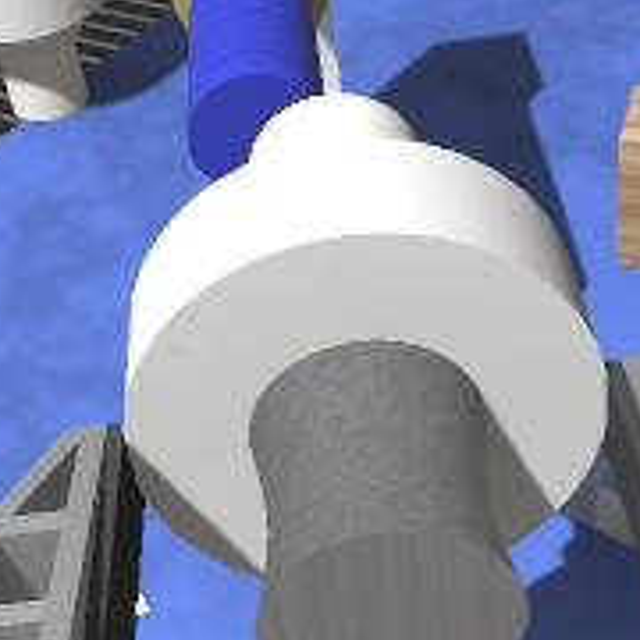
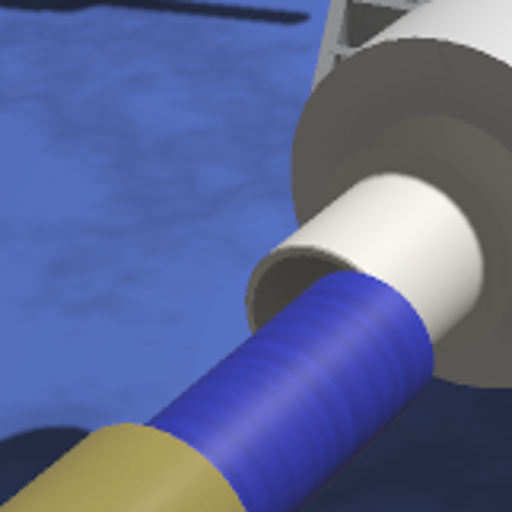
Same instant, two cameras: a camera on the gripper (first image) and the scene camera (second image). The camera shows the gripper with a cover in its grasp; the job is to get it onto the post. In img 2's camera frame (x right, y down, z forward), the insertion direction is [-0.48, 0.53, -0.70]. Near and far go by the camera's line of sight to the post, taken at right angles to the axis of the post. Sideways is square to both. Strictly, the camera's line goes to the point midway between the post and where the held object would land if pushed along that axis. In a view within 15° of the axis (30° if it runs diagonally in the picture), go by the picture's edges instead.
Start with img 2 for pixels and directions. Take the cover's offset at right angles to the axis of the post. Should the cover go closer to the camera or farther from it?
Closer
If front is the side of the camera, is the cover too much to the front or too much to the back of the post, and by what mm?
Too much to the back, 8.8 mm.
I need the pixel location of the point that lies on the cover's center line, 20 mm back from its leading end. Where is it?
(403, 260)
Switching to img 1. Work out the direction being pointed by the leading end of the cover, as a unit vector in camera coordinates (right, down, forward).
[-0.08, -0.67, 0.74]
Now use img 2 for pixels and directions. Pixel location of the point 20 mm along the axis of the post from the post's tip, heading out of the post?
(447, 269)
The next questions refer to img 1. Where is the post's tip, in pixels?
(258, 137)
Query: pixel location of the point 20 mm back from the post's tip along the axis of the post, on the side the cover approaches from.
(263, 226)
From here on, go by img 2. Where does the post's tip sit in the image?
(365, 342)
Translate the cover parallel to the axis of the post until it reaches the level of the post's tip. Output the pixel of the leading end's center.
(299, 349)
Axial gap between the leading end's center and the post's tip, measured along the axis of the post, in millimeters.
5.2 mm
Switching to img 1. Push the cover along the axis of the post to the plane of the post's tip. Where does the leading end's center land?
(333, 149)
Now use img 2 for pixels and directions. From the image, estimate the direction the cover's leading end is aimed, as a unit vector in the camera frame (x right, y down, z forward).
[-0.48, 0.53, -0.70]
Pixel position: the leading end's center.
(322, 330)
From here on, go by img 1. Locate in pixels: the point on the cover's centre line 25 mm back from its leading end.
(350, 290)
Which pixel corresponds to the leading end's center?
(336, 170)
